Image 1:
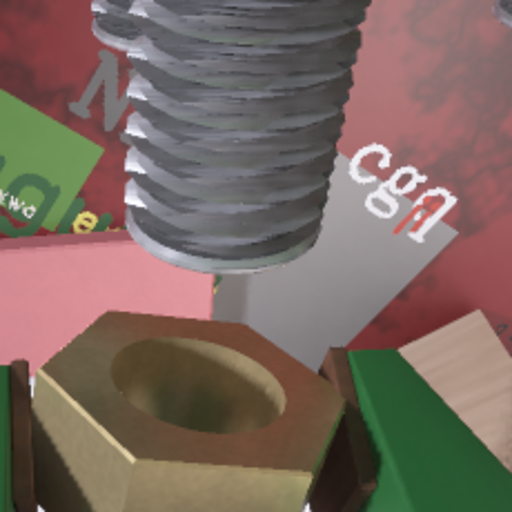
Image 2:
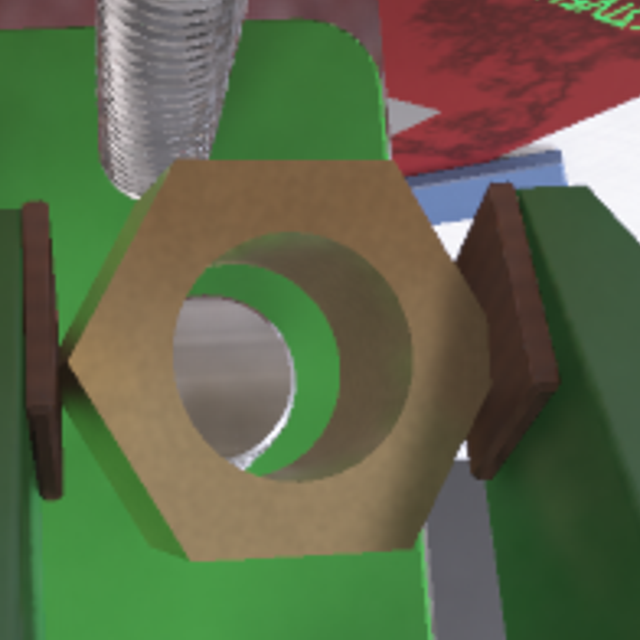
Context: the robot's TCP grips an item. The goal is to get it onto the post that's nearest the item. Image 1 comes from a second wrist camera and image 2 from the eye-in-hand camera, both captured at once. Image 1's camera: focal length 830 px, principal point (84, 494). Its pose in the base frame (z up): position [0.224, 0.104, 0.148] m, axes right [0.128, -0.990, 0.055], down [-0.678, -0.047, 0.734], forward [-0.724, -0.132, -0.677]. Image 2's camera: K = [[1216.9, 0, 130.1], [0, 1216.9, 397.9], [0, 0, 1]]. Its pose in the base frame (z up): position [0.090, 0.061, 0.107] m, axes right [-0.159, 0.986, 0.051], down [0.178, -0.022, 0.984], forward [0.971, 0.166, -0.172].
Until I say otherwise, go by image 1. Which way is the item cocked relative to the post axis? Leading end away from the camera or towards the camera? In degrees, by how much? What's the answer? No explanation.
Away, 9.5 degrees

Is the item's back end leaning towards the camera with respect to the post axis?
Yes

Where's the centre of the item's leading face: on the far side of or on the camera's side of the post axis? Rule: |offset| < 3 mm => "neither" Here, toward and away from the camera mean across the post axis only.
neither

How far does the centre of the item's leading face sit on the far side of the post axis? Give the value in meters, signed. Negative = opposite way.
-0.002

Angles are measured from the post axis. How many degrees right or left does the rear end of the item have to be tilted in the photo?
7.0° right.

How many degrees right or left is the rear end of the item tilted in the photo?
7.0° left.

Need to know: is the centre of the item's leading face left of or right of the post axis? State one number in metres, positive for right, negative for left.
0.000

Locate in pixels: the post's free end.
(220, 225)

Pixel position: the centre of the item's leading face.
(197, 381)

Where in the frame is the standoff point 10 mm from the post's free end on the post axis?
(208, 327)

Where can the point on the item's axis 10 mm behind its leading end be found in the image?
(175, 468)

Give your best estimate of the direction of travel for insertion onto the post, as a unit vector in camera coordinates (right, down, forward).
[-0.01, -0.68, -0.74]

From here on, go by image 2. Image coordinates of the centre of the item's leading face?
(238, 370)

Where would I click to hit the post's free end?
(208, 378)

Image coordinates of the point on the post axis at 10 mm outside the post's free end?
(219, 354)

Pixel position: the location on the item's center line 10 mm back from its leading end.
(278, 360)

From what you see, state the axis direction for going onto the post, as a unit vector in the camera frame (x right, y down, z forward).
[-0.02, 0.17, 0.98]

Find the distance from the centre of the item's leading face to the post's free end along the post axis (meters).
0.014 m

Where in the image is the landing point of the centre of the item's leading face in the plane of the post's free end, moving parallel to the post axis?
(220, 402)

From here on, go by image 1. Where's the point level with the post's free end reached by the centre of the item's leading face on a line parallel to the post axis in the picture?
(214, 240)
